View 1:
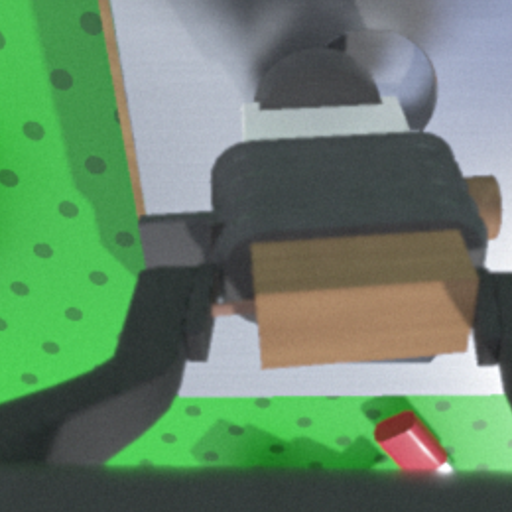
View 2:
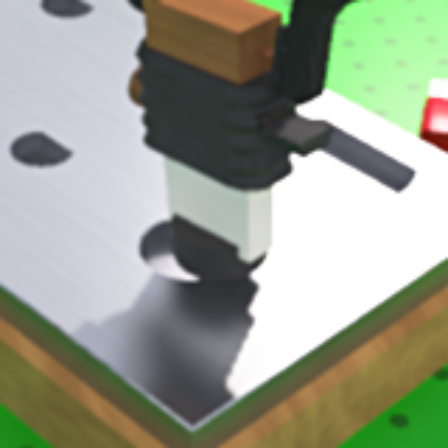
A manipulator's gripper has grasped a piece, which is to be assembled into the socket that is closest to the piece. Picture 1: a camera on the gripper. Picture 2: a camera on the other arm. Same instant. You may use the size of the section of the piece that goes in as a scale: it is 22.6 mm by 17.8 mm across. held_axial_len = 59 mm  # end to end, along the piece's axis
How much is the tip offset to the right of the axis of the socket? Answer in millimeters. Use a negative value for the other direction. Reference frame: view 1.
-9.6
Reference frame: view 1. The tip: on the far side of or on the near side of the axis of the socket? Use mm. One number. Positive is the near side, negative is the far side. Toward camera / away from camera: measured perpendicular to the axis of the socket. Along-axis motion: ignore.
-0.4
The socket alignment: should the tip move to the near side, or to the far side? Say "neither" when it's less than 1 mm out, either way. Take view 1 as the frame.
neither
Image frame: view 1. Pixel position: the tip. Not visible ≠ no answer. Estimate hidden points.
(316,107)
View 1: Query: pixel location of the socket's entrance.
(369,95)
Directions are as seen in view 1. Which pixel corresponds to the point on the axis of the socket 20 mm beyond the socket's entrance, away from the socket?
(375,151)
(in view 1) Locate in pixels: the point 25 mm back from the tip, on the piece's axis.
(333,181)
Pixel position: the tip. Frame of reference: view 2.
(221,254)
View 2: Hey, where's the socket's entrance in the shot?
(189,246)
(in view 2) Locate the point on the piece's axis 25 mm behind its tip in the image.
(217,158)
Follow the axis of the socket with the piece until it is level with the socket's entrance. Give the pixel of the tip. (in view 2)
(221,263)
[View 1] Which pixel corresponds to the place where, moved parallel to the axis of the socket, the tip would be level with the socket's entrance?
(316,100)
